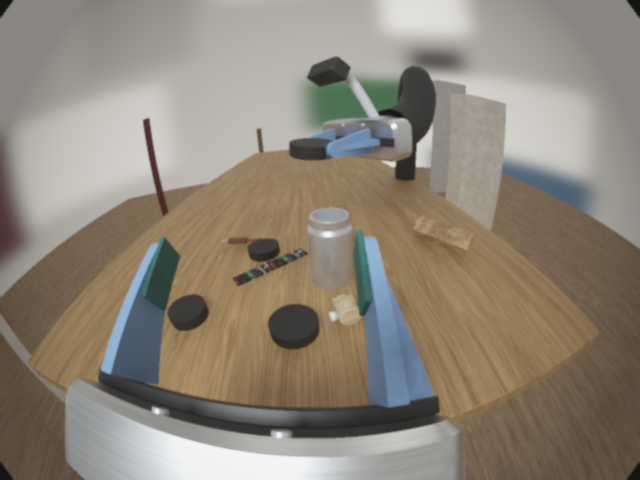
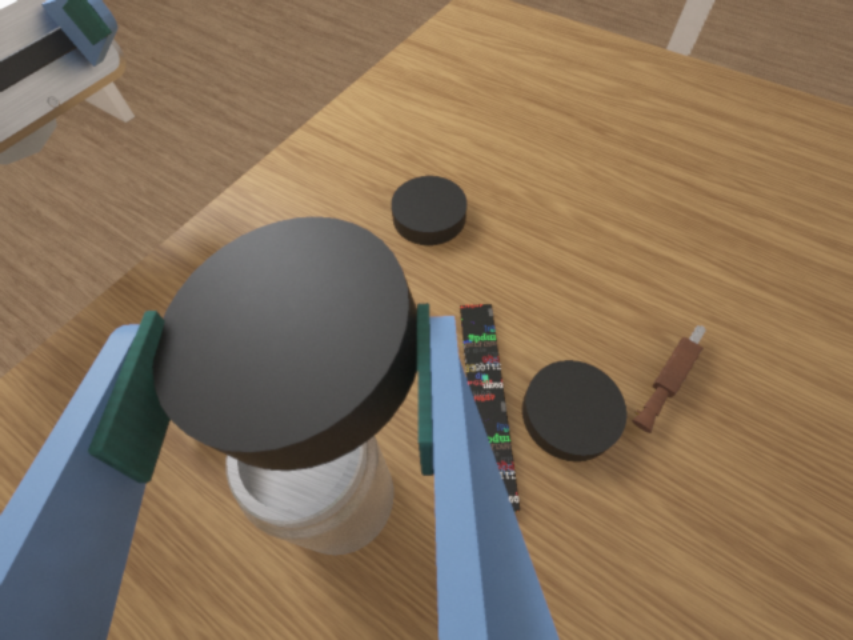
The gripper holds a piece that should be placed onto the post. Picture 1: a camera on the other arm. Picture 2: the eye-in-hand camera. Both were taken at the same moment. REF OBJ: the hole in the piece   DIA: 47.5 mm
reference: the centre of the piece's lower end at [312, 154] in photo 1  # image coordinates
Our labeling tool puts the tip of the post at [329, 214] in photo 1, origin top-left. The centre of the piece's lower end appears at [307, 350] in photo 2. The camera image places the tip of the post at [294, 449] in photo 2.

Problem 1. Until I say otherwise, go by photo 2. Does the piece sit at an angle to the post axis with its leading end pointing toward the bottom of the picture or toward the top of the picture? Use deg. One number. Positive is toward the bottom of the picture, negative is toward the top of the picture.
0

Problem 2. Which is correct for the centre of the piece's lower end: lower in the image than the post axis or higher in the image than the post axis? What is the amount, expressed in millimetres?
3.4 mm higher

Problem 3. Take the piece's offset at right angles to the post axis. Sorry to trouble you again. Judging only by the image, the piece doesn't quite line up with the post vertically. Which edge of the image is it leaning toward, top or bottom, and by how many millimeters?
Top, 3.4 mm

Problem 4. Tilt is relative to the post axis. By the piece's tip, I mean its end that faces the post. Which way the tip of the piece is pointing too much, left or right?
It points too much to the right.

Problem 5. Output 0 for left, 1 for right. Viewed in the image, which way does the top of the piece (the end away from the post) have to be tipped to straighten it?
1

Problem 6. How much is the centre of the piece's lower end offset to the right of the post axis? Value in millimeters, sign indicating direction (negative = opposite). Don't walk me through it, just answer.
+20.0

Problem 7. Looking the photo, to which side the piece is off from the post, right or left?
Right

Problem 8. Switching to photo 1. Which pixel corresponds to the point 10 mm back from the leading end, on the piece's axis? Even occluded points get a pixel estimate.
[312, 145]

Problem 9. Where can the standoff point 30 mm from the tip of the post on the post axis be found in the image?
[327, 188]

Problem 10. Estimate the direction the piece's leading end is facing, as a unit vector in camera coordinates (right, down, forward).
[-0.03, 0.82, 0.57]

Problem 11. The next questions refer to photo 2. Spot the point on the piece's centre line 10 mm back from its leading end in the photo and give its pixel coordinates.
[287, 328]

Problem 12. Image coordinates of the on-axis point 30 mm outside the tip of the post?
[266, 421]

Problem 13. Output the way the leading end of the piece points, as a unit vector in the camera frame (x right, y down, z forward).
[0.18, 0.50, 0.85]

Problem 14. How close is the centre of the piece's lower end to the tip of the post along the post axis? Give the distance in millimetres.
67.1 mm

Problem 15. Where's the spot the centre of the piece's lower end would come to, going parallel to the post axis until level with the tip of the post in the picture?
[354, 439]

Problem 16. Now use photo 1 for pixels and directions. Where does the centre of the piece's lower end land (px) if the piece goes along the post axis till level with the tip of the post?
[316, 210]
